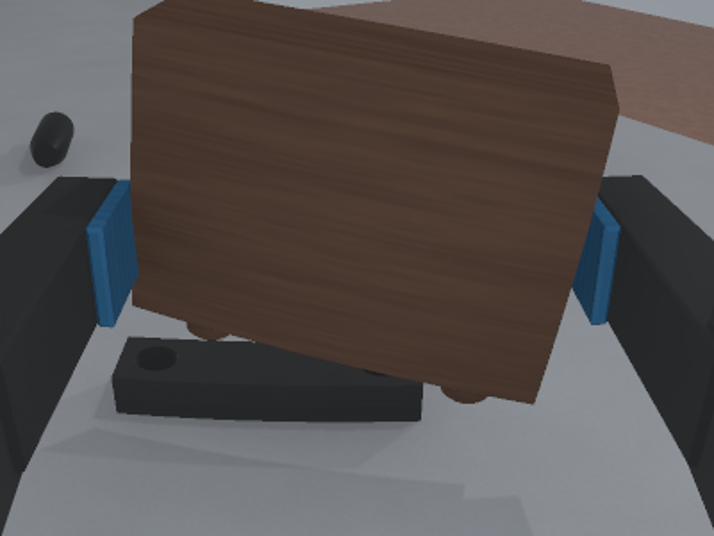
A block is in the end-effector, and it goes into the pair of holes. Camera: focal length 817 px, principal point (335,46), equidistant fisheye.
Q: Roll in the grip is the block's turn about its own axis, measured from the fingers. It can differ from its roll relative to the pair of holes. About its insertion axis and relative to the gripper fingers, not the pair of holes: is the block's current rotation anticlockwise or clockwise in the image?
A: clockwise
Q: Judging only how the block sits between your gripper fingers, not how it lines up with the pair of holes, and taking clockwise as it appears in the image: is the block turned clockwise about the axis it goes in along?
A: Yes
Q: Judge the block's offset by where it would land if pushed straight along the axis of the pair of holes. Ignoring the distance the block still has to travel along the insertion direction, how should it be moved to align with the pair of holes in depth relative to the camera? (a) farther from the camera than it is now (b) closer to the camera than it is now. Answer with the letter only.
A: a
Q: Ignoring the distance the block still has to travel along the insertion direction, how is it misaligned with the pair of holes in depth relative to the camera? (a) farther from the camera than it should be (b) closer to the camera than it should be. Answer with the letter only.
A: b
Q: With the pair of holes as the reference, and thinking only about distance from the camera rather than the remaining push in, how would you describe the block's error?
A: Closer to the camera than the target
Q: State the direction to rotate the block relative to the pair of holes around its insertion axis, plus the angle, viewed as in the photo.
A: counterclockwise, 14°
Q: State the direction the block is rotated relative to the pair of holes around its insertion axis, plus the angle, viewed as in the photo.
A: clockwise, 14°
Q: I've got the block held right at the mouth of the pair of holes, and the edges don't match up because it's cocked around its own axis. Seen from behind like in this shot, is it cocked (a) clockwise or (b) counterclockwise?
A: a
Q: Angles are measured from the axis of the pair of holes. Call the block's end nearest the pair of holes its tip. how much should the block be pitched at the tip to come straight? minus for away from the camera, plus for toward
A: +7°
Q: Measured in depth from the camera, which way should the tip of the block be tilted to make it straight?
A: Toward the camera
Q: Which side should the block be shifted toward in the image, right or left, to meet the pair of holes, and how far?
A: Left, 10.9 mm
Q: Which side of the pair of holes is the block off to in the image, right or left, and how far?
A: Right, 10.9 mm
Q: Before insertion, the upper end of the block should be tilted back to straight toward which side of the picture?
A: Left
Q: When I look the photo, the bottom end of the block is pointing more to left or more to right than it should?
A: left
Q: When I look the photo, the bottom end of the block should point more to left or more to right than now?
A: right
